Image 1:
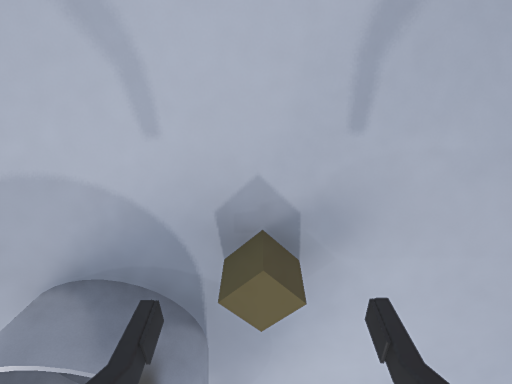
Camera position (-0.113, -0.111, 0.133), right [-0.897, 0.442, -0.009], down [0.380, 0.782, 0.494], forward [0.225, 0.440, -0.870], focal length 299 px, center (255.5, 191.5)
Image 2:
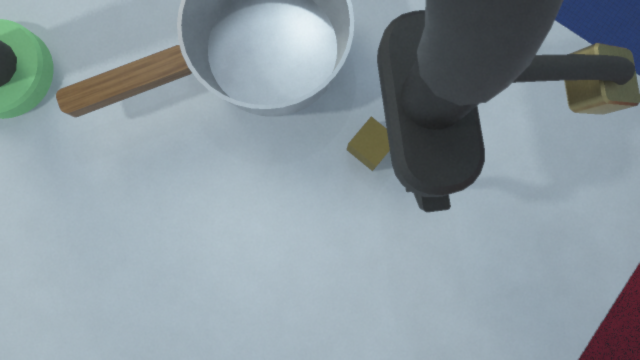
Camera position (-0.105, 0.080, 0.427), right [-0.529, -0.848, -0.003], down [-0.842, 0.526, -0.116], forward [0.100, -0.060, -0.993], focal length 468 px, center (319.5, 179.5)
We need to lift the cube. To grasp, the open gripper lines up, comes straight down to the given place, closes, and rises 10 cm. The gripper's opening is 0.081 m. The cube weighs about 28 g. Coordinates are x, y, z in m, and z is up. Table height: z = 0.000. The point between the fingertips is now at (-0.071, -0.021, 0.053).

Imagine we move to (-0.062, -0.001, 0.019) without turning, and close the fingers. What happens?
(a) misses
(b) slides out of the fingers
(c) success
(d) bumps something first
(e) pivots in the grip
c

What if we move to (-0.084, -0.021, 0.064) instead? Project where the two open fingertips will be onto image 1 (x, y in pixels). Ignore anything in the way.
(181, 325) and (410, 324)

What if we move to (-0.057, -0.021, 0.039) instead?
(144, 292) and (325, 291)
